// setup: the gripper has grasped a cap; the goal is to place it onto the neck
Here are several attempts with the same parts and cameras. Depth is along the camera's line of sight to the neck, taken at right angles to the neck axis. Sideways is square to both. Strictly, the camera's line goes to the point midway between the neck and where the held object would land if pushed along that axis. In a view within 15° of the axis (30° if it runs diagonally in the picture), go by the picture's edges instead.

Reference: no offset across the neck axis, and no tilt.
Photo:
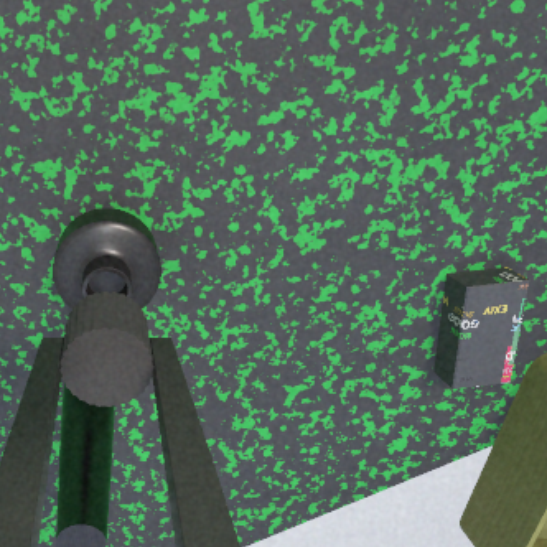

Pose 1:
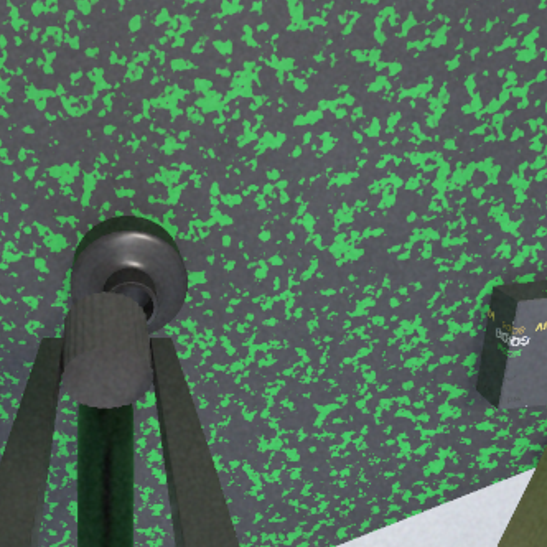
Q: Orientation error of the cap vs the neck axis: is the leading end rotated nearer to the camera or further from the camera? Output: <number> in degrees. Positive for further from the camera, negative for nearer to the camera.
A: -14.7
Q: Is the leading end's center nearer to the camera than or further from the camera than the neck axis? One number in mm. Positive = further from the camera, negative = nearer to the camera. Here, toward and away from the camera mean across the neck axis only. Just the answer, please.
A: -0.6
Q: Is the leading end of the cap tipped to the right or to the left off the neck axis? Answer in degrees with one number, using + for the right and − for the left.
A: -1.2

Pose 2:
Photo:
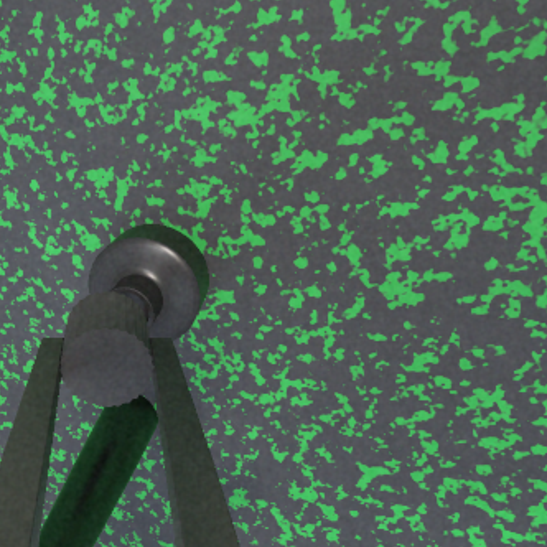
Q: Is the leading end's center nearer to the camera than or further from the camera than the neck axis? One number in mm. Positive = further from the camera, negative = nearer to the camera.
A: -0.1
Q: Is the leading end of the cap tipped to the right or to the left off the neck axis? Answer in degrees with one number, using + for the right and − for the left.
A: -18.1

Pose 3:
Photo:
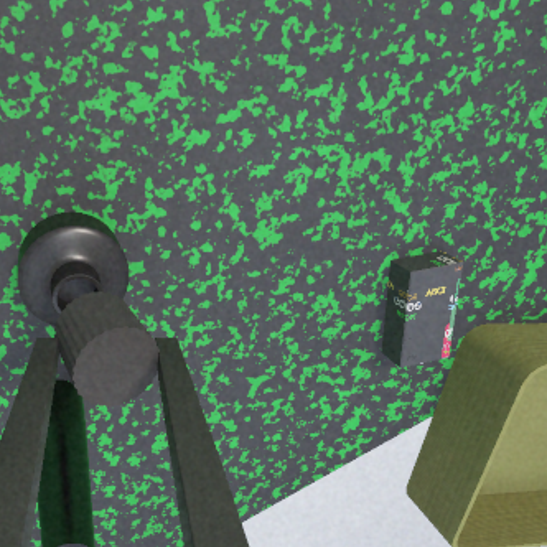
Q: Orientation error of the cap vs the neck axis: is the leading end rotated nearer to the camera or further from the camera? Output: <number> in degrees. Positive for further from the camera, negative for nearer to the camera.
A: -2.1
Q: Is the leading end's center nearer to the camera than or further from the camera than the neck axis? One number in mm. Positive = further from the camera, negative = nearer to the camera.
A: 0.5
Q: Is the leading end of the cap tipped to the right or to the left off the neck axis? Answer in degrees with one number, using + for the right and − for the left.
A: -9.8
